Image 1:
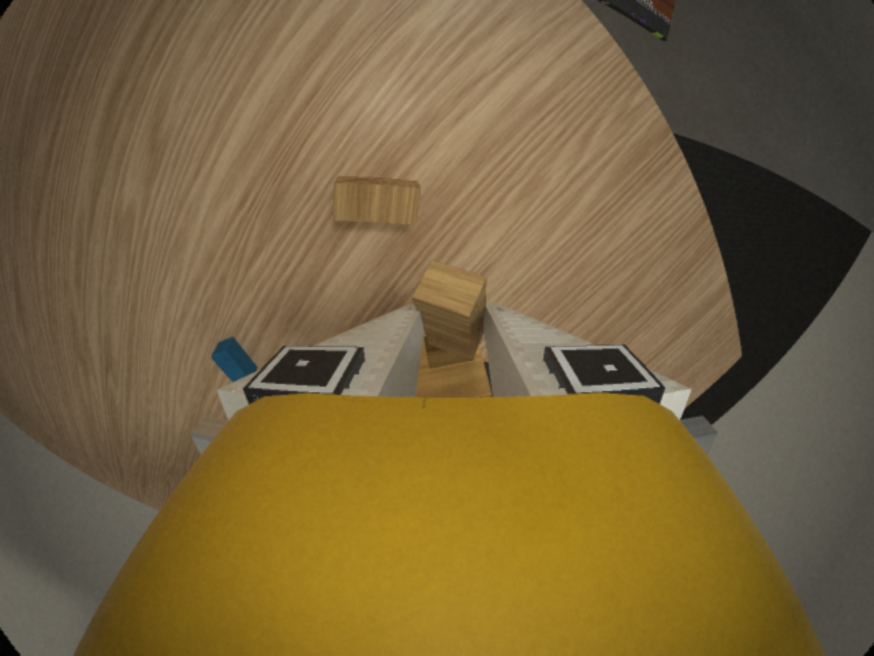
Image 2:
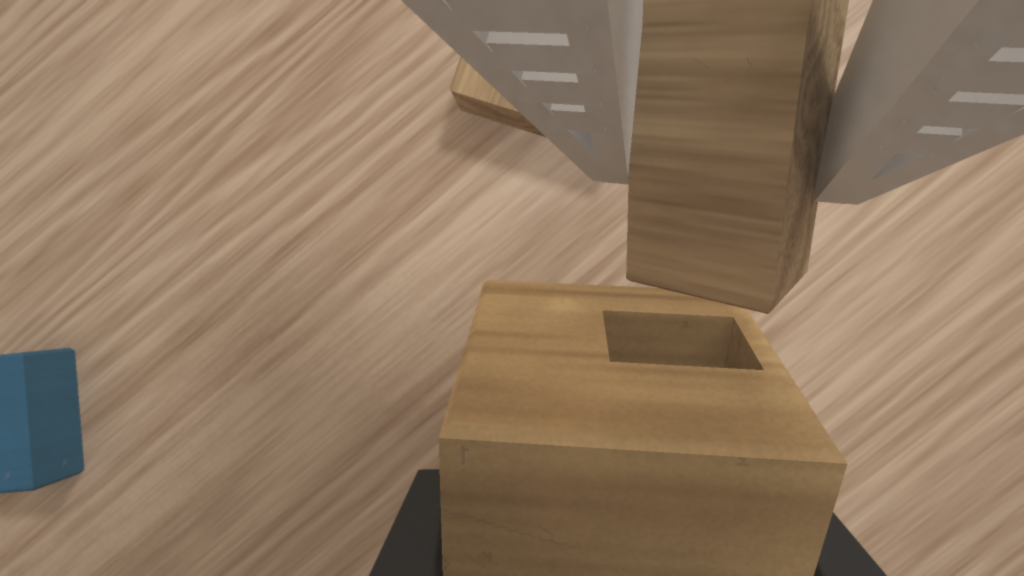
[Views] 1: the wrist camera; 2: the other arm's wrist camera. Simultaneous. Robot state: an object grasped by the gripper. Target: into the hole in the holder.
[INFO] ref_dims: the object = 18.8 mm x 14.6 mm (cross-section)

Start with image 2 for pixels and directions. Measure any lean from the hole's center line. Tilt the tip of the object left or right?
Left
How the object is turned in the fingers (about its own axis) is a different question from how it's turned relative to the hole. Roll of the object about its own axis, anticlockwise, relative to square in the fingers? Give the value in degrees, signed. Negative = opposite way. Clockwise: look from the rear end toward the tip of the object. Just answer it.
-23
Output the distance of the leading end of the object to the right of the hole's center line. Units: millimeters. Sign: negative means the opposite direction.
3.9
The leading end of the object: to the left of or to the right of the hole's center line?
Right
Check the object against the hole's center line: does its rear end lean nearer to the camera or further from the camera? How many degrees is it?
2 degrees nearer
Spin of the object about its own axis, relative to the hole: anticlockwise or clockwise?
Clockwise
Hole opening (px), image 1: [448, 348]
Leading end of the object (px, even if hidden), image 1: [457, 337]
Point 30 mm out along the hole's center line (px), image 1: [447, 316]
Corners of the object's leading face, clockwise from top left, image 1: [444, 316], [484, 330], [471, 359], [431, 344]
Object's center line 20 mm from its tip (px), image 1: [454, 316]
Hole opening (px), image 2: [676, 337]
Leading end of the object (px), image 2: [715, 278]
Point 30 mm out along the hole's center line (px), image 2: [708, 116]
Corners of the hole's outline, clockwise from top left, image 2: [602, 310], [733, 316], [764, 370], [609, 361]
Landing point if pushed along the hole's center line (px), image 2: [705, 338]
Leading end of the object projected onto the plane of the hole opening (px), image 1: [457, 346]
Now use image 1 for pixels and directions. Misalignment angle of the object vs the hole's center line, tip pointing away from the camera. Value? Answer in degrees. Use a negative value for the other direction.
1
